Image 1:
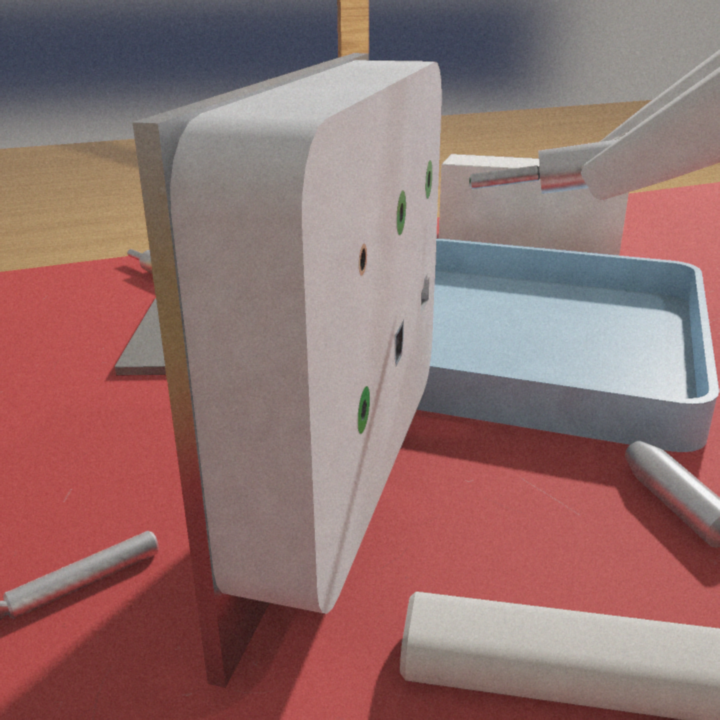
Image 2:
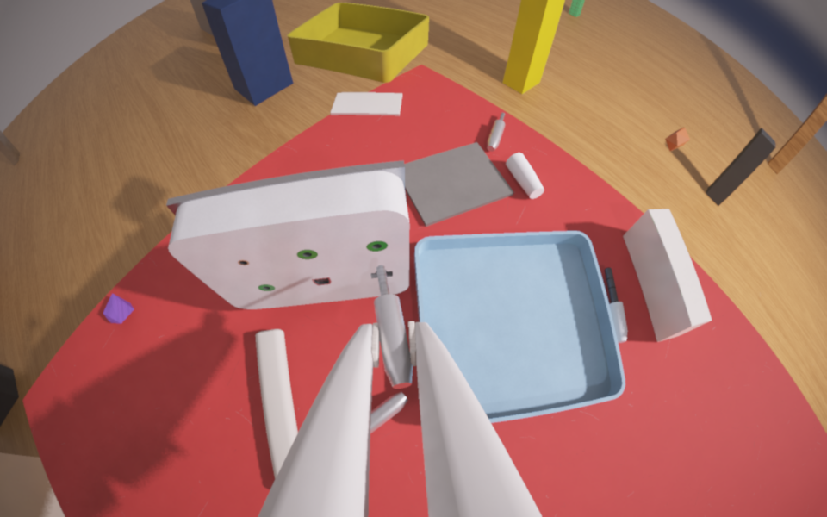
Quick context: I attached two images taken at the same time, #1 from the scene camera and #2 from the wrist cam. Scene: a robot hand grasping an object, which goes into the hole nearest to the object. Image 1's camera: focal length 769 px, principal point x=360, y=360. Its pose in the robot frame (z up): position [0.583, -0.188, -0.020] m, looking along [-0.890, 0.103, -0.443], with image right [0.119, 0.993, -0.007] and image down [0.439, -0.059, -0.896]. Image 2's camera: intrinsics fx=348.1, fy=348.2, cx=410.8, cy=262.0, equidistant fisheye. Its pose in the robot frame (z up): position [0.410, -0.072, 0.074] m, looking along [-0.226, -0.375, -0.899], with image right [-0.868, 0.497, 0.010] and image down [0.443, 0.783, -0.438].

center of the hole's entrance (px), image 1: x=428, y=179
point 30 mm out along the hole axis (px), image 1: x=545, y=186
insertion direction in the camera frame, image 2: [-0.13, -0.89, 0.43]

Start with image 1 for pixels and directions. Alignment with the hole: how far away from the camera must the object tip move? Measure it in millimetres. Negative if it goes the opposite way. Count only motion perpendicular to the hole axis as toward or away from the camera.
-0.6

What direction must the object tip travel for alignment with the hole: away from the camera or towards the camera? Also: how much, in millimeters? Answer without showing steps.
0.6 mm towards
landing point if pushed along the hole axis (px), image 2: x=378, y=246
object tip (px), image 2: x=380, y=266
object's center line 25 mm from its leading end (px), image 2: x=389, y=315
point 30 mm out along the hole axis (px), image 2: x=383, y=307
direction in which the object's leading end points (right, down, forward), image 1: [-0.96, 0.07, 0.26]
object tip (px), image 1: x=469, y=181
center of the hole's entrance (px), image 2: x=377, y=246
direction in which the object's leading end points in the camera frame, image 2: [-0.19, -0.79, 0.58]
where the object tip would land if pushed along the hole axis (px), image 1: x=429, y=179
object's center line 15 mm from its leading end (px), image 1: x=528, y=174
